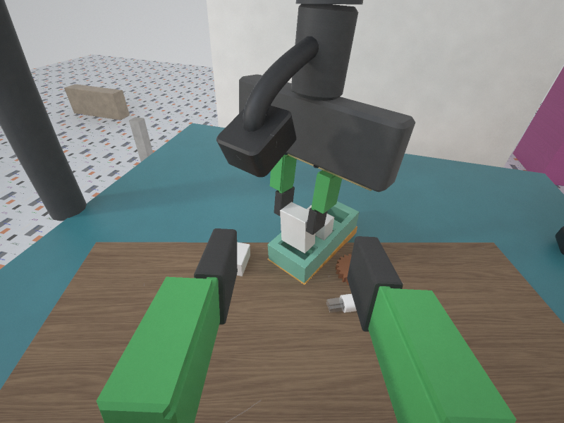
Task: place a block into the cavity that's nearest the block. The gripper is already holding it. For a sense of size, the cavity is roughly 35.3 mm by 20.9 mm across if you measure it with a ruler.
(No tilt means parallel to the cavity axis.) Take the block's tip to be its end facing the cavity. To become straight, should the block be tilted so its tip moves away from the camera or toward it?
It should be tilted so its tip moves away from the camera.
